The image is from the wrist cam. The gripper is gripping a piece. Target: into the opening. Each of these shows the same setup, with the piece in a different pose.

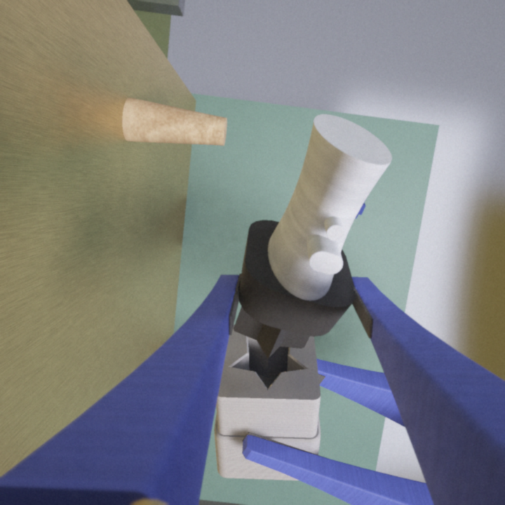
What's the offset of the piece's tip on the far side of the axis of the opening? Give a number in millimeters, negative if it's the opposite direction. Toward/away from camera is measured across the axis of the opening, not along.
-2.2
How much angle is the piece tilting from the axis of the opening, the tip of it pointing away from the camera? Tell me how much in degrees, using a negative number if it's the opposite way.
0
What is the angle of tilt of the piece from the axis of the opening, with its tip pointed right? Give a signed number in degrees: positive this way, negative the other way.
-17
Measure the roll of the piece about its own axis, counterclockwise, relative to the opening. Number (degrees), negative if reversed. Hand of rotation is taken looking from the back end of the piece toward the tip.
0
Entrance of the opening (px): x=268, y=358

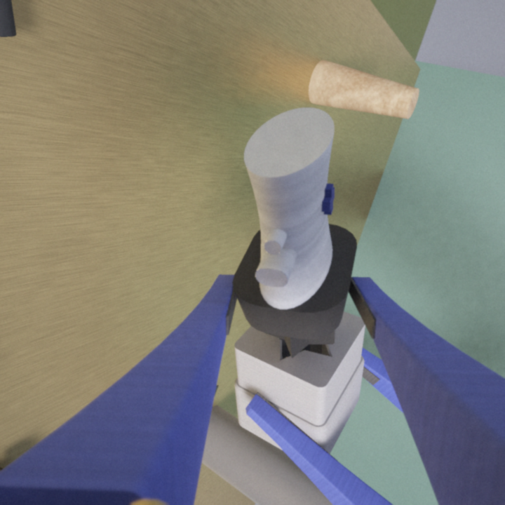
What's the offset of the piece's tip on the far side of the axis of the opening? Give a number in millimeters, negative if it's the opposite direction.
-2.0
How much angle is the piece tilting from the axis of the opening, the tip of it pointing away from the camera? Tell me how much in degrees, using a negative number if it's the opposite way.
5
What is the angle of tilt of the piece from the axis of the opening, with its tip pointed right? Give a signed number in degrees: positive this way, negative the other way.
3
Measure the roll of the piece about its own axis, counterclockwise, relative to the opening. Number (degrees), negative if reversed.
16
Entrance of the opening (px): x=301, y=333

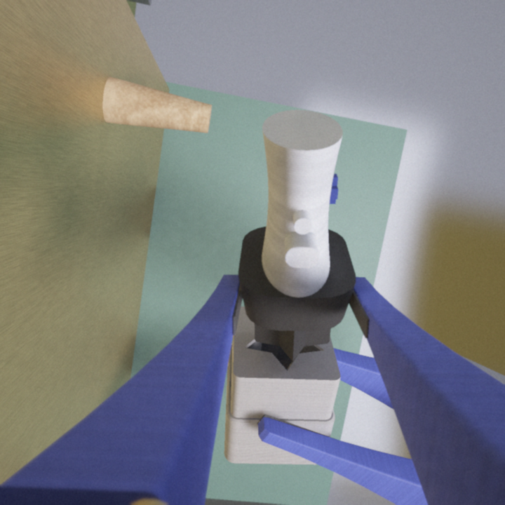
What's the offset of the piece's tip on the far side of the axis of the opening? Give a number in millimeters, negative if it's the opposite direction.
-3.2
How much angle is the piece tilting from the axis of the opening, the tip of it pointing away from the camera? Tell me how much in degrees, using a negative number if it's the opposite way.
1
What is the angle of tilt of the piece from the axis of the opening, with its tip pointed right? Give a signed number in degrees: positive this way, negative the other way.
4
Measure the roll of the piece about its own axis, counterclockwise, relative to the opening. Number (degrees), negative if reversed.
-4
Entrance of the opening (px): x=283, y=339

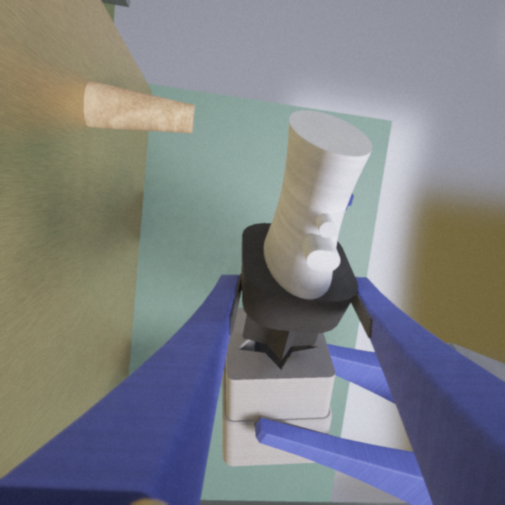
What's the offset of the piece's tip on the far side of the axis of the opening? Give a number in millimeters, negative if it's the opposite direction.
-2.1
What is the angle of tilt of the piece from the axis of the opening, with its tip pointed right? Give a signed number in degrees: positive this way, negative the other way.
-7
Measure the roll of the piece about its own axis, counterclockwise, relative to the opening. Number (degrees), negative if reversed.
-2
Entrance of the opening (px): x=276, y=339

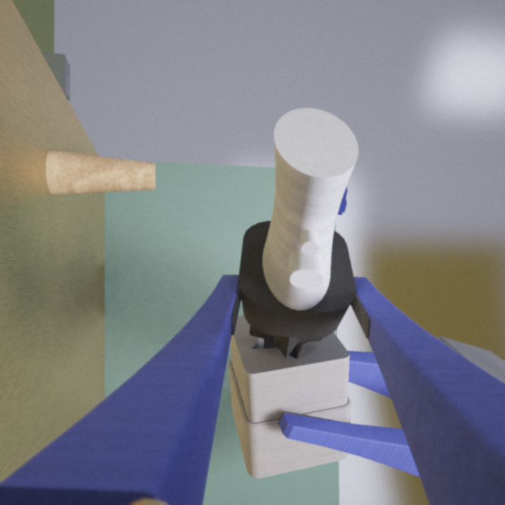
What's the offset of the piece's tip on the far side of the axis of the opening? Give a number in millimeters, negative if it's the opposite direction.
-2.2
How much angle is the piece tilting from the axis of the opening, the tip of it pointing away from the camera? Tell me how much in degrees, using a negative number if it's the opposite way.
17
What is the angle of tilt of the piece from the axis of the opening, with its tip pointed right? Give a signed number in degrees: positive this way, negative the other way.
-7
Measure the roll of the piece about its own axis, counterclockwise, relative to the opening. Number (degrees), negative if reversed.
-15
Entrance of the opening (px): x=284, y=335
